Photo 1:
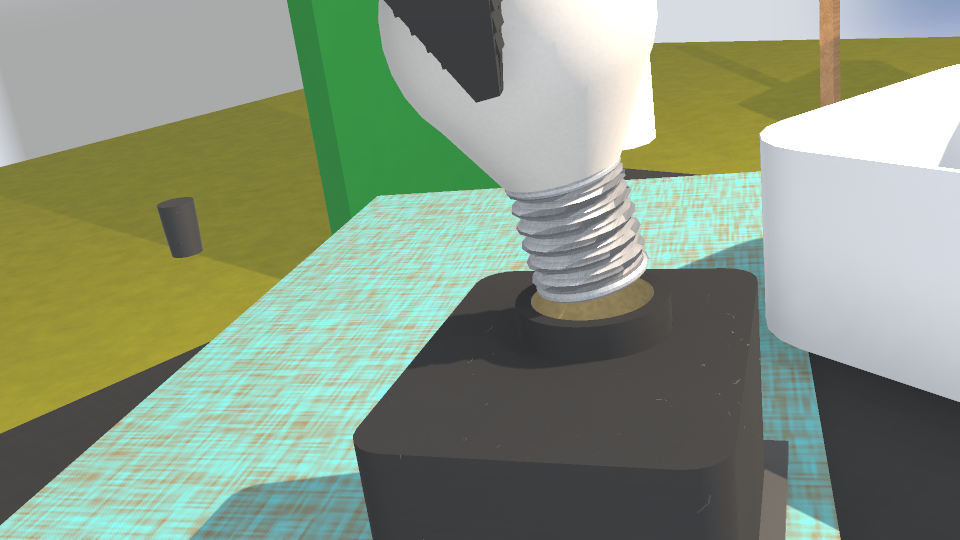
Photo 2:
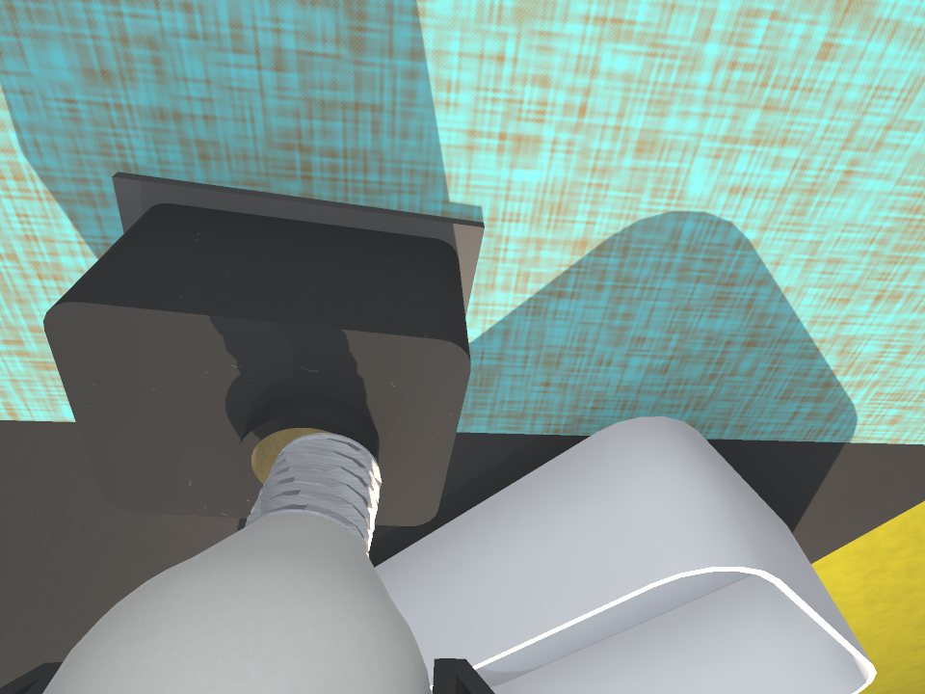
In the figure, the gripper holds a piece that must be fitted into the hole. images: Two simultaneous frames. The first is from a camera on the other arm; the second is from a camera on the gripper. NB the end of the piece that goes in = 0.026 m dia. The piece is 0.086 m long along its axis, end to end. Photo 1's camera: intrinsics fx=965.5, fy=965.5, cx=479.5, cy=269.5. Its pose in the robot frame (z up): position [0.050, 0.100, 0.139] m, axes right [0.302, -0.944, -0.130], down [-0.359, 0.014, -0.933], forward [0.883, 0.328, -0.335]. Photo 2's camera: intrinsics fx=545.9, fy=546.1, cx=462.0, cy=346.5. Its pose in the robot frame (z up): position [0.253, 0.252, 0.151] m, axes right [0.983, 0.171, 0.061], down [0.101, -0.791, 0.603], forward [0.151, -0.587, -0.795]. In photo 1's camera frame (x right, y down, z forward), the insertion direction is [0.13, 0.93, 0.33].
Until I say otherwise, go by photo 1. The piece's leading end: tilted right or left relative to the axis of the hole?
right
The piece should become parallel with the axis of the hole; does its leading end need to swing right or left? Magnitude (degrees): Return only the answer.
left, 10 degrees
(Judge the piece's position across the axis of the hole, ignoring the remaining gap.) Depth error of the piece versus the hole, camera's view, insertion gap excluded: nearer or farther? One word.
farther
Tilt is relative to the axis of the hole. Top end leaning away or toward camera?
toward
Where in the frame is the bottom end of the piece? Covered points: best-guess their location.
[592, 277]
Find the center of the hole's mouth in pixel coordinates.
[591, 295]
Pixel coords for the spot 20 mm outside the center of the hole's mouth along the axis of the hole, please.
[583, 206]
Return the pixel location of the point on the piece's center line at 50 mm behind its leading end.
[528, 56]
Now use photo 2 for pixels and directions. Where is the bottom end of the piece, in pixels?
[328, 473]
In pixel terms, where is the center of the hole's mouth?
[308, 466]
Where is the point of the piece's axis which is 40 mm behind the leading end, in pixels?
[281, 627]
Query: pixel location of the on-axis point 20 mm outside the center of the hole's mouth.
[292, 539]
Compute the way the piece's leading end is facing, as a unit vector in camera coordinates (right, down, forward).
[-0.01, -0.46, 0.89]
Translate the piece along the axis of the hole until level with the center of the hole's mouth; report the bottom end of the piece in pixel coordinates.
[329, 466]
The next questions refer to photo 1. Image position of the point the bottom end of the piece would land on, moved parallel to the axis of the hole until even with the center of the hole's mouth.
[593, 286]
